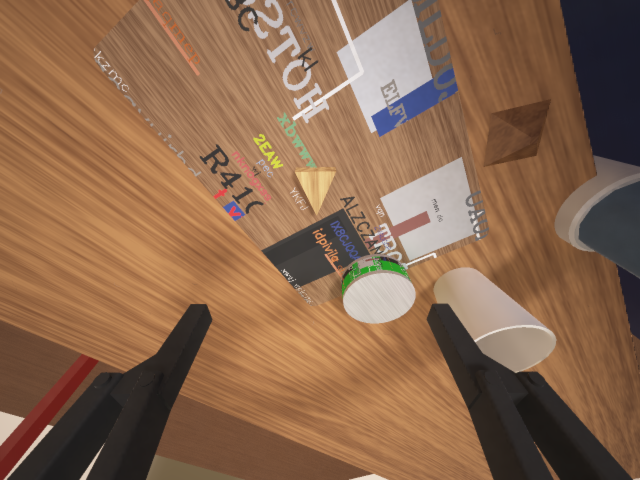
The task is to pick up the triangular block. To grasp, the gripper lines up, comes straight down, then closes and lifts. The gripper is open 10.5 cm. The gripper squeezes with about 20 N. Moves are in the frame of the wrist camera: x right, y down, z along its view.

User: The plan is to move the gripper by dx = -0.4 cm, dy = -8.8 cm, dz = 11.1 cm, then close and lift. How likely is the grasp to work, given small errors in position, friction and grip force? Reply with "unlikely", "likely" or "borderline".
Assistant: borderline
